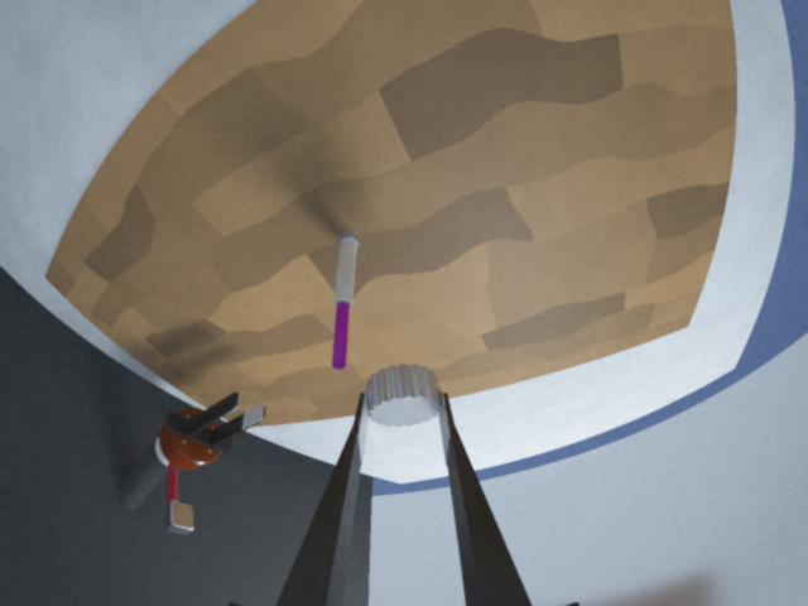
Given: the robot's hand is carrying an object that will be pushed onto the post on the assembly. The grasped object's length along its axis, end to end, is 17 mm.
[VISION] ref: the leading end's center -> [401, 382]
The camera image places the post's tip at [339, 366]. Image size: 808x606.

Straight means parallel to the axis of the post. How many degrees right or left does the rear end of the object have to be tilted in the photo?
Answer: 3° left.
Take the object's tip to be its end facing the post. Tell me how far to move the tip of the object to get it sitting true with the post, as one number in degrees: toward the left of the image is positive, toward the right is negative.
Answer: -3°
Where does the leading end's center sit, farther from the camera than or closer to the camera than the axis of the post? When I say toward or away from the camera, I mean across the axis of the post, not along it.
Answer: farther
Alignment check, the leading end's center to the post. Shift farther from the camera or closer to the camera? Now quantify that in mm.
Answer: 12.2 mm closer
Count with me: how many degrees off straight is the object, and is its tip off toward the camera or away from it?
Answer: 9 degrees, away from the camera.
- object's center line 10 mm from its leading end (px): [403, 400]
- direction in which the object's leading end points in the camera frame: [-0.11, -0.72, 0.68]
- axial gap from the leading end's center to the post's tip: 3.1 mm
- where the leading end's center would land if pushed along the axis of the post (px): [401, 377]
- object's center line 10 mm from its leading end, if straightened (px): [402, 401]
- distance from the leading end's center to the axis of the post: 32.8 mm
